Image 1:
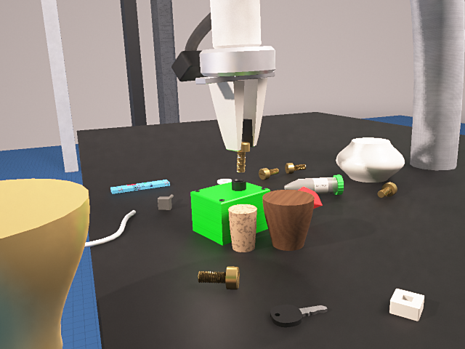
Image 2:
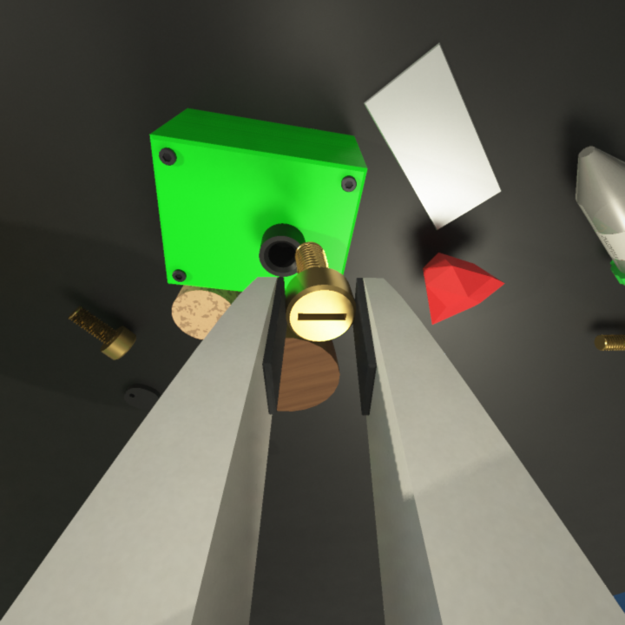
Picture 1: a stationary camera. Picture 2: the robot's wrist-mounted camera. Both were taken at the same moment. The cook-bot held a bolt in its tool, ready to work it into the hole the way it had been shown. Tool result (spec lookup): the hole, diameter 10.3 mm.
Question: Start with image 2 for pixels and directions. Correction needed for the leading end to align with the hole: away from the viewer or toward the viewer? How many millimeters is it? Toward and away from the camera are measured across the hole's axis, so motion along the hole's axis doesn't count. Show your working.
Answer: Image 2: leading end at (309, 254), hole at (282, 257)
Image 1: leading end at (240, 171), hole at (238, 180)
Let g be the gap along the axis, d the offset away from image 2's camera, and s the offset to the right in image 2
s ≈ 9.5 mm
In image 2 it looks -2.2 mm out along the axis: 0.49 g + 0.87 d - 0.06 s = -2.2
In image 1 it looks 10.2 mm out along the axis: 0.96 g - 0.2 d + 0.18 s = 10.2
Solving: g = 7.6 mm, d = -6.1 mm
=> Away, 6.1 mm
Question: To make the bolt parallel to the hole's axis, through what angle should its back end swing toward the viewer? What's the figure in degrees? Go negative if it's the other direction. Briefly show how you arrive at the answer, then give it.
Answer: If it were straight, the bolt would be seen about 29° from end-on
It's seen about 29° from end-on
Its back end leans 29 - 29 = 0°
=> 0
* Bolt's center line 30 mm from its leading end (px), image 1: (241, 146)
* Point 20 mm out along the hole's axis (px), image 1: (238, 163)
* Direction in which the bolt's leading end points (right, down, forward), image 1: [-0.03, 0.98, 0.19]
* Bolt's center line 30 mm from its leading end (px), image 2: (320, 307)
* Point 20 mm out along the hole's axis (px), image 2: (278, 288)
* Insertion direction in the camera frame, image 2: [-0.02, -0.62, 0.78]
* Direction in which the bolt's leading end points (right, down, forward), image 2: [-0.12, -0.62, 0.78]
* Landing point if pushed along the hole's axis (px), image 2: (309, 243)
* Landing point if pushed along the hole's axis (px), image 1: (241, 177)
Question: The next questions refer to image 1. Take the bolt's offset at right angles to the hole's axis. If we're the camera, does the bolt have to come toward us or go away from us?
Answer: toward us
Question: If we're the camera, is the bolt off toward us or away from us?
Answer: away from us
